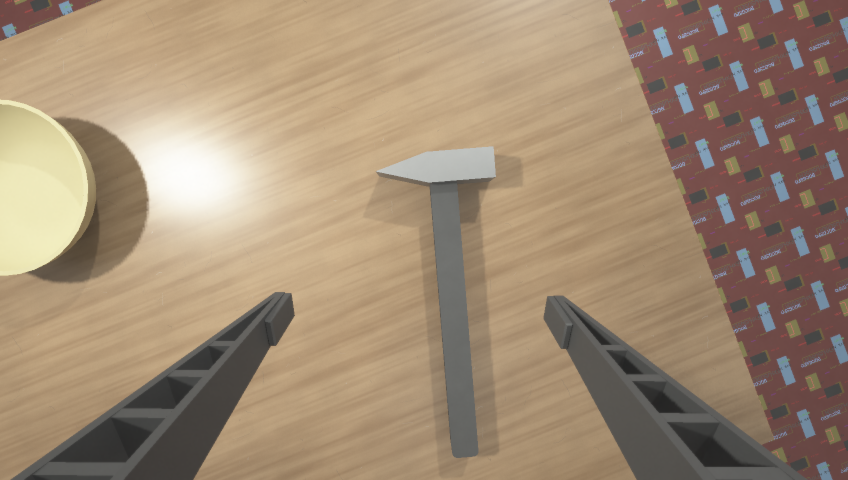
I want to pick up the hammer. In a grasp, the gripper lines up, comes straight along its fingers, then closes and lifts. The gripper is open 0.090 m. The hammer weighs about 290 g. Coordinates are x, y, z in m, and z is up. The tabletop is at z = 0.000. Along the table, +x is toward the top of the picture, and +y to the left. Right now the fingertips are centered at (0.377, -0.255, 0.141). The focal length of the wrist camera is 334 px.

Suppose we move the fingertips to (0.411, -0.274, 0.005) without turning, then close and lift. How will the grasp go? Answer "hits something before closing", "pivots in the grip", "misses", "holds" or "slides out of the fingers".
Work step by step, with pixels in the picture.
Open fingertips: (385, 221) and (503, 223)
Their height above the table: 0.005 m
Way in: clear.
The fingers overlap it by 0.014 m from their tips.
Width at the pads: 0.020 m
Once gripped, the pads press on it about 5° from head-on.
Weight: about 290 g
Center of mass: (446, 189)
The pads can hold that.
Answer: holds
